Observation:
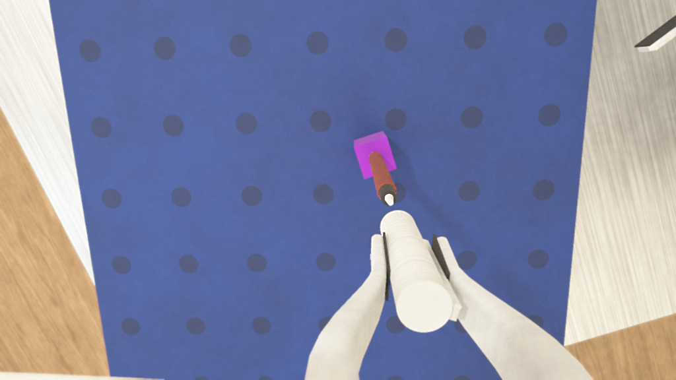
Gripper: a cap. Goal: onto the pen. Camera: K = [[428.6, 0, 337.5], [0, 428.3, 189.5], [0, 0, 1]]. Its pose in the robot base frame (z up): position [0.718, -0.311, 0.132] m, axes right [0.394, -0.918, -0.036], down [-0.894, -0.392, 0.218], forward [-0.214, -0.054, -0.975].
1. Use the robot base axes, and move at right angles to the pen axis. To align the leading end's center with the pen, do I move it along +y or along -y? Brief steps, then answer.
Move right ≈ 0.4 mm, along [0.68, -0.74, 0.00]
Move to the far side ≈ -2.1 mm, along [-0.74, -0.68, 0.00]
y: 0.4 × -0.74 + -2.1 × -0.68 = 1.1 mm
=> +y

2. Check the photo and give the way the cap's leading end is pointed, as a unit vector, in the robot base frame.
[0.00, 0.00, -1.00]

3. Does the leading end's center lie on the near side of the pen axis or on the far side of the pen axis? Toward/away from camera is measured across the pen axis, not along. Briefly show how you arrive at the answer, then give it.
Leading end at (397, 226), pen at (390, 202)
Gap along the axis ≈ 26.0 mm
Pushed straight on, it lands at (391, 207)
Its miss has a component of 4.9 px to the far side
Scale that way ≈ 2.36 px/mm
Offset = 4.9 / 2.36 = 2.1 mm
=> far side
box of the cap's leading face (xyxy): [380, 210, 415, 243]
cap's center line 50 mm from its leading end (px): (419, 291)
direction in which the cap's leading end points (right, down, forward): [0.03, -0.22, 0.97]
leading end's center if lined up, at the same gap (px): (396, 221)
